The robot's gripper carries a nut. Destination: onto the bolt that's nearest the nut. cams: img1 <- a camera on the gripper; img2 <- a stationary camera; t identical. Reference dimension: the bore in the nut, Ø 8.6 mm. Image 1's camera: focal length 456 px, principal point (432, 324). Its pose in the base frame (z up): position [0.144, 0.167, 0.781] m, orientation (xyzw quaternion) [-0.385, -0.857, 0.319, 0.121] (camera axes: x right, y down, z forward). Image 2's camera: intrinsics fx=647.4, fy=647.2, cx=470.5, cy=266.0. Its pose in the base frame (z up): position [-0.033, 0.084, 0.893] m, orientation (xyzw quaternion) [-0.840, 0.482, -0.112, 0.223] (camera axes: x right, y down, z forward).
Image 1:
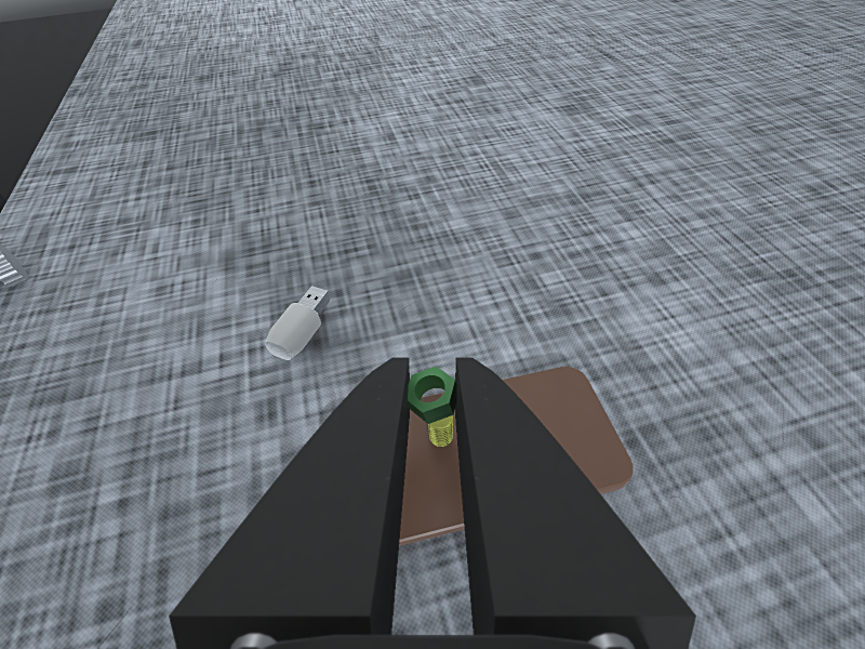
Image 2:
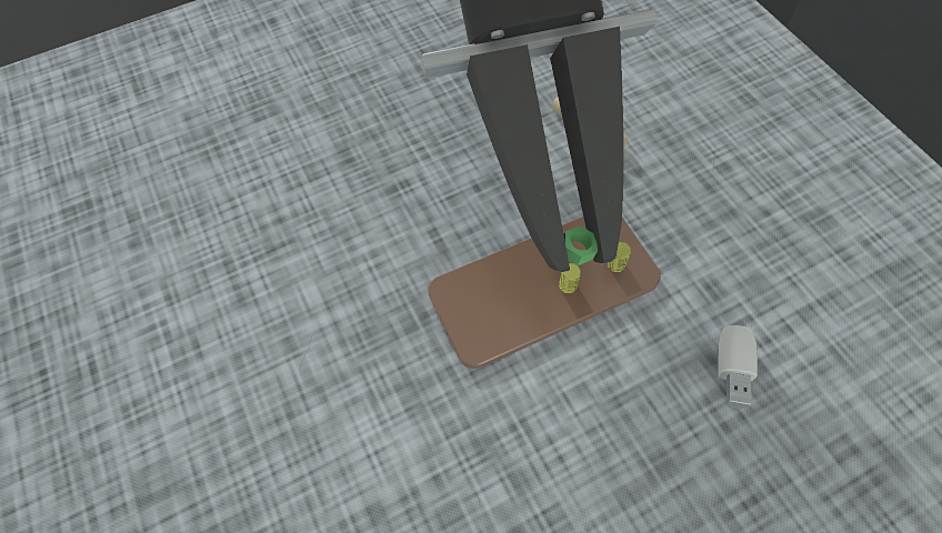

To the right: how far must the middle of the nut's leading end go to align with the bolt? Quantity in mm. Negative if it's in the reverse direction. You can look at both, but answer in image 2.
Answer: 0.0

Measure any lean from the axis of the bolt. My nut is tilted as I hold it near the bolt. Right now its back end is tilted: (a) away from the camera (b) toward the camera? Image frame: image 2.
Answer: a

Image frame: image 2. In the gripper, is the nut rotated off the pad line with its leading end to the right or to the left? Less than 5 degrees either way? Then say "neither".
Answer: Left

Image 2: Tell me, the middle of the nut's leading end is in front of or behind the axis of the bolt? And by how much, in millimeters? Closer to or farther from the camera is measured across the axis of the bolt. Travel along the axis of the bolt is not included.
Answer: 2.5 mm behind

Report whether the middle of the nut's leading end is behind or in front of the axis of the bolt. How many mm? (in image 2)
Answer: 2.5 mm behind

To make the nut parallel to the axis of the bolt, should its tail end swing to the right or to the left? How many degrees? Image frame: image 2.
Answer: 9 degrees left

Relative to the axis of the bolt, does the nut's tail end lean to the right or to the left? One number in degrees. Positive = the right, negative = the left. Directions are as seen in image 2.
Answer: +9

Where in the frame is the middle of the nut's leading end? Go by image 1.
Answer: (434, 401)

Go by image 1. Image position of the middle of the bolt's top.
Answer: (440, 416)

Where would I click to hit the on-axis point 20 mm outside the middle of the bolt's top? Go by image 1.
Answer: (438, 381)

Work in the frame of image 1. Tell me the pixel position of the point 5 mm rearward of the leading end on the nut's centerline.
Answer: (431, 392)

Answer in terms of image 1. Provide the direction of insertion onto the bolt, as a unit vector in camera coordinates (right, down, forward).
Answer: [0.04, 0.64, 0.77]

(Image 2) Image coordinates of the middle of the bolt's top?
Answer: (571, 271)

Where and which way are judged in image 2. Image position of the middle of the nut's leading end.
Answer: (576, 250)

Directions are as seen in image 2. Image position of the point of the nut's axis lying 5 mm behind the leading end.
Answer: (579, 243)

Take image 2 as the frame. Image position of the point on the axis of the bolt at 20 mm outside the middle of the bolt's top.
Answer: (576, 246)

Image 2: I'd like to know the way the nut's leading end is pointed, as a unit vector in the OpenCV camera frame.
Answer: [-0.15, 0.50, 0.85]

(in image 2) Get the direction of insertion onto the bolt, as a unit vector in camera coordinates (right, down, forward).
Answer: [0.03, 0.48, 0.88]

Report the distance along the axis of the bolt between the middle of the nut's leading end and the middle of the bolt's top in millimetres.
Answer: 13.1 mm

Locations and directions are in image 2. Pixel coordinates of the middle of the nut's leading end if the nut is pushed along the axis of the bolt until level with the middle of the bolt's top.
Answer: (572, 266)

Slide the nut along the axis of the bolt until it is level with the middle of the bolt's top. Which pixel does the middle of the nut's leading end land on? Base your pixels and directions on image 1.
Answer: (436, 423)
